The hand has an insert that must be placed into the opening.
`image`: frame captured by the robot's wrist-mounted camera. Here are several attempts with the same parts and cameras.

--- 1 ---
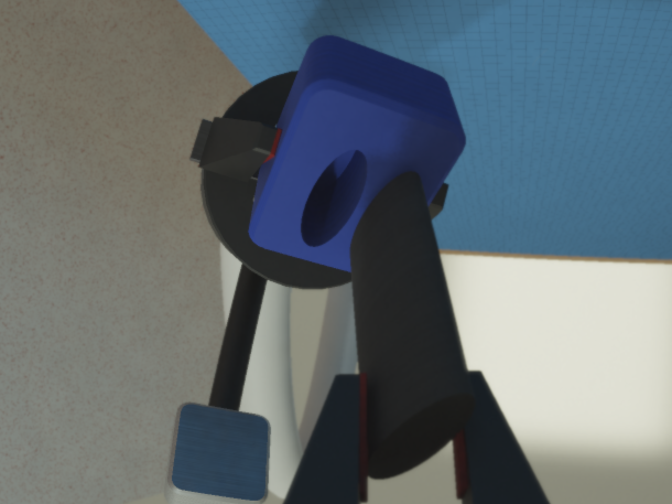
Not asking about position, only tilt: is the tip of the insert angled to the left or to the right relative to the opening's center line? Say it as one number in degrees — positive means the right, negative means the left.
-2.0
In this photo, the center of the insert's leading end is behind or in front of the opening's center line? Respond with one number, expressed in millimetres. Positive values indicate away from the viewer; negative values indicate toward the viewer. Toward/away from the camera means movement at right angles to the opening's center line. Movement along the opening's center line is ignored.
6.0
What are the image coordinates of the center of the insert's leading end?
(384, 221)
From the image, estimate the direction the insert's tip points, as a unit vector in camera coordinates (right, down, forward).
[-0.06, -0.57, 0.82]
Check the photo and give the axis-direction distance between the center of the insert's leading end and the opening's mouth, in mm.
2.1 mm

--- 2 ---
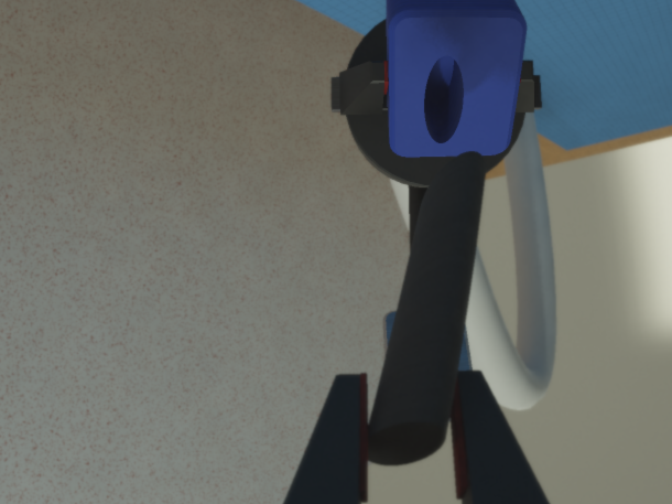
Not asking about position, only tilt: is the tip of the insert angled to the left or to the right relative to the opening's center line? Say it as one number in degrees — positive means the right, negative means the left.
13.9
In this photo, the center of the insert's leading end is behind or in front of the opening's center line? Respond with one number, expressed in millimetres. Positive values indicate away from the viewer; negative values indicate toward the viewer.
-6.5
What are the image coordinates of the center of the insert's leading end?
(450, 196)
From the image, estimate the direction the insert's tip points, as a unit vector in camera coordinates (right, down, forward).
[0.24, -0.70, 0.67]
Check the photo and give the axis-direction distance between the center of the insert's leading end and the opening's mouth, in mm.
51.4 mm

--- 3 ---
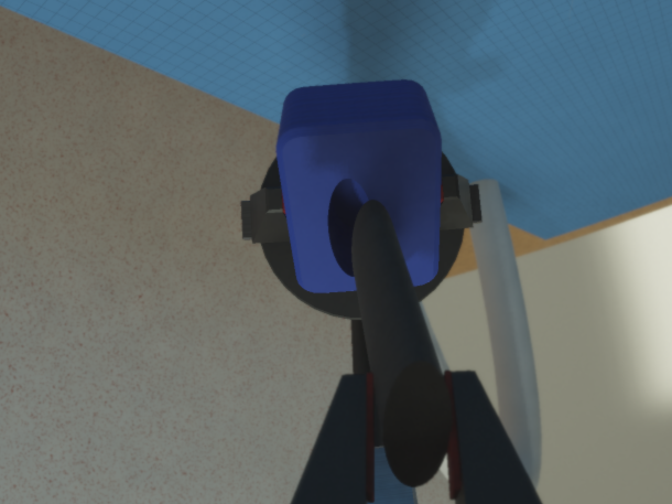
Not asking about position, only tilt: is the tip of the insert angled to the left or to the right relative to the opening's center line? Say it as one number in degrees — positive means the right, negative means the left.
-3.8
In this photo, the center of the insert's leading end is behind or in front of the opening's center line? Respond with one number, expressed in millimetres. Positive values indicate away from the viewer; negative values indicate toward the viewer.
4.8
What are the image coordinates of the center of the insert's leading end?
(374, 256)
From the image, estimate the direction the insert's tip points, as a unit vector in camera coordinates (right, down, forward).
[-0.10, -0.37, 0.93]
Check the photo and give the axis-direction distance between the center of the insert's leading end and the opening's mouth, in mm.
6.4 mm

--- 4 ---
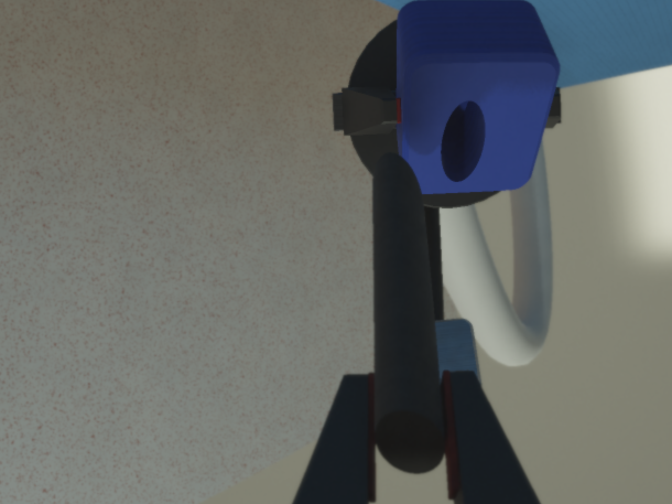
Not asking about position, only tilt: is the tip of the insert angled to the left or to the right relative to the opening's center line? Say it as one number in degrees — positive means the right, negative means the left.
0.2
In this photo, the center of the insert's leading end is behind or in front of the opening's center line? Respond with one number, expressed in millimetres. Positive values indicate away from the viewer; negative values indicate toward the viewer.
-8.4
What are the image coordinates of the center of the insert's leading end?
(398, 203)
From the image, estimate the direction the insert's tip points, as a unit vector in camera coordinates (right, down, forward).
[0.01, -0.67, 0.74]
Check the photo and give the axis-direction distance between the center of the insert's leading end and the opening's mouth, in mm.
25.2 mm
